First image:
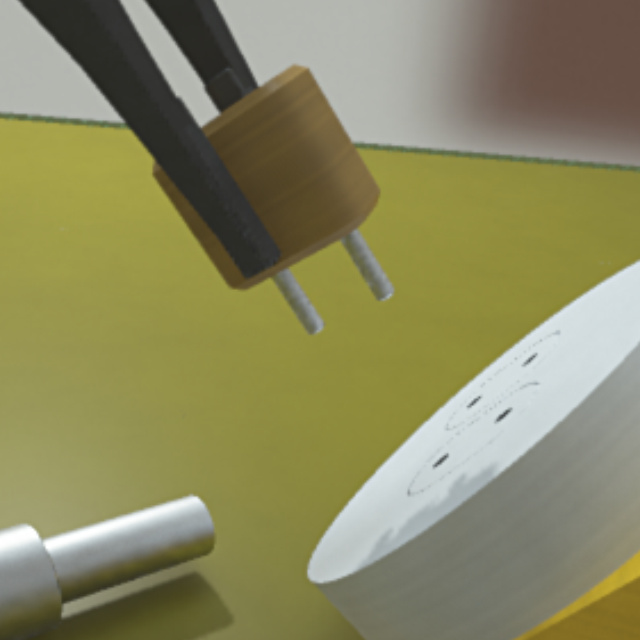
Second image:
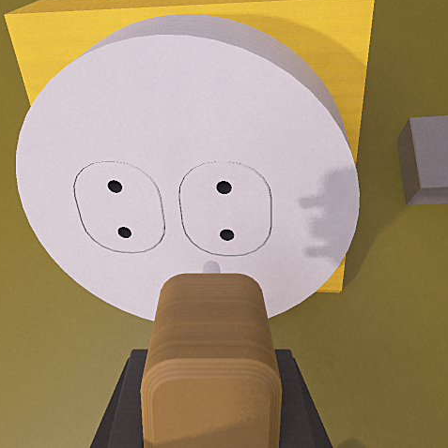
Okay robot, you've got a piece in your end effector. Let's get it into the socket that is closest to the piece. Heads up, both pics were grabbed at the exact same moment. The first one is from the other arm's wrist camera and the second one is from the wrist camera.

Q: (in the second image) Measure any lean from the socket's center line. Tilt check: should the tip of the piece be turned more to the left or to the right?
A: right
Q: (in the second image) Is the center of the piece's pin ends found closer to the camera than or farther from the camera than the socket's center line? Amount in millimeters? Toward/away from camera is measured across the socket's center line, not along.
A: 1.6 mm farther
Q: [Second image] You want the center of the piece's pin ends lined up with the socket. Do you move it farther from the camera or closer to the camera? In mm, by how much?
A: 1.6 mm closer
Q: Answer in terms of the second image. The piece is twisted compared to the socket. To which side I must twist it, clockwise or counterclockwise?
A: Counterclockwise
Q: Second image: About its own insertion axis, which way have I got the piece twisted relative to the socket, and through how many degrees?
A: Clockwise, through 3 degrees.
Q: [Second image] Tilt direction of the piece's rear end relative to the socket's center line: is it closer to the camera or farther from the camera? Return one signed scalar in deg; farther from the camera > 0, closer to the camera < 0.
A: -15
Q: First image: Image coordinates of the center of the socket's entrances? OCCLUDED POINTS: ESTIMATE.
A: [471, 438]
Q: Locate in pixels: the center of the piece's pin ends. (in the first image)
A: [351, 313]
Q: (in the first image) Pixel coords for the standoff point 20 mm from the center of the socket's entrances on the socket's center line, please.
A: [412, 372]
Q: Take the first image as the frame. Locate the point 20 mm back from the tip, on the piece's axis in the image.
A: [301, 235]
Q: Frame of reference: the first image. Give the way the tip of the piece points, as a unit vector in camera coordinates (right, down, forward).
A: [0.53, 0.77, 0.35]
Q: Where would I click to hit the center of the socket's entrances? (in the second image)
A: [225, 212]
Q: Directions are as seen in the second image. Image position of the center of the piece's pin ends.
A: [211, 300]
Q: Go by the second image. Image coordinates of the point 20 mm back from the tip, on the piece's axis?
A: [211, 348]
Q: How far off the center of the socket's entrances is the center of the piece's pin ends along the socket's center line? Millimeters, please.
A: 38.5 mm
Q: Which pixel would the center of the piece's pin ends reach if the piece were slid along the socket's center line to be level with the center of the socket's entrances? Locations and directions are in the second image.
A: [226, 216]
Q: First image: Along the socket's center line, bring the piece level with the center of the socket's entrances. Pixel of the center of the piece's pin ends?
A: [465, 442]
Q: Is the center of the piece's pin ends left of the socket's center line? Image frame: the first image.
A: Yes
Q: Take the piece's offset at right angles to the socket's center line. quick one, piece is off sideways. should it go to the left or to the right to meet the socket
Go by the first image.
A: to the right
